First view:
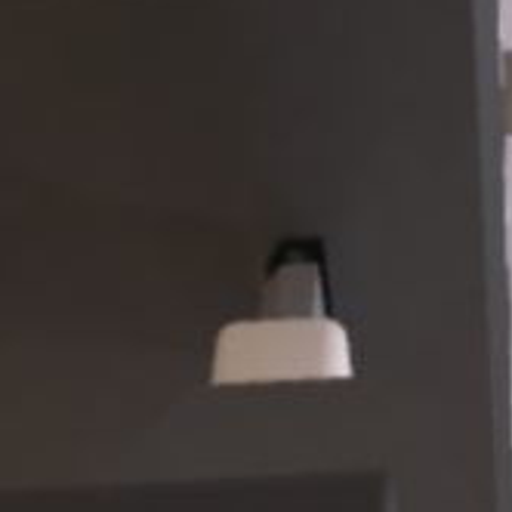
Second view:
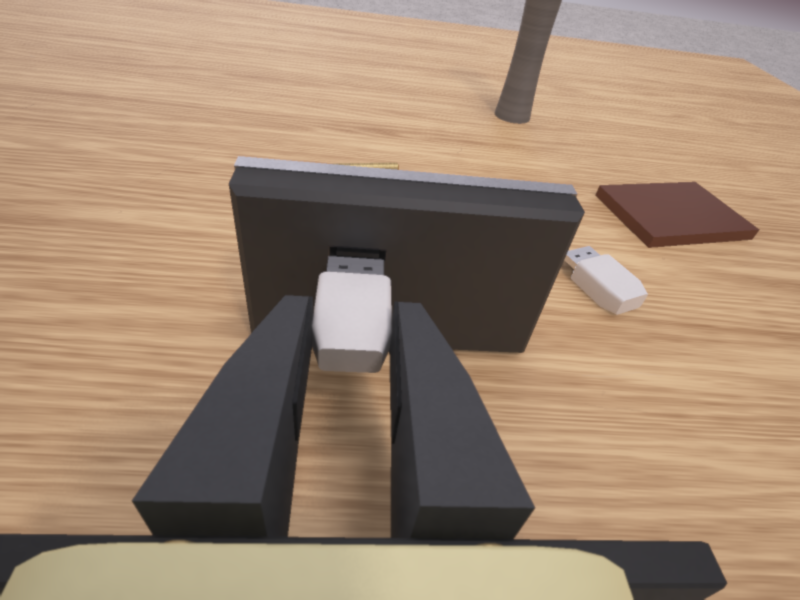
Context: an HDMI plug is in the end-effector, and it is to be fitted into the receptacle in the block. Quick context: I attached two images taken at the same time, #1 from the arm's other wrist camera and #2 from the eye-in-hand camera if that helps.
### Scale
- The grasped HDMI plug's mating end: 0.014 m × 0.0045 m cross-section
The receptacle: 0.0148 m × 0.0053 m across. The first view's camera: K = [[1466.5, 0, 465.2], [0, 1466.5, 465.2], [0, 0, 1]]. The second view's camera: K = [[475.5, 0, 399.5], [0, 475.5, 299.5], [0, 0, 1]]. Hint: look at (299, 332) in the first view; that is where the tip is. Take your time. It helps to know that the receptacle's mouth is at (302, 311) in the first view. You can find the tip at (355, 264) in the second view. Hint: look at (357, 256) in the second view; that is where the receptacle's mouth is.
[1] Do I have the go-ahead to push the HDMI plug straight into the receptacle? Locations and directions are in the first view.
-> Yes. It's lined up and straight, so slide it straight in.
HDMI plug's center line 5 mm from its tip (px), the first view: (296, 370)
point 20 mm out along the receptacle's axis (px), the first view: (288, 474)
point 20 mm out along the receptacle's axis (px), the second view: (354, 309)
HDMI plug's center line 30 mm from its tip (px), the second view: (350, 352)
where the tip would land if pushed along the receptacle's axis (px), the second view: (356, 256)
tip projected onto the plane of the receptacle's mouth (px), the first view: (301, 308)
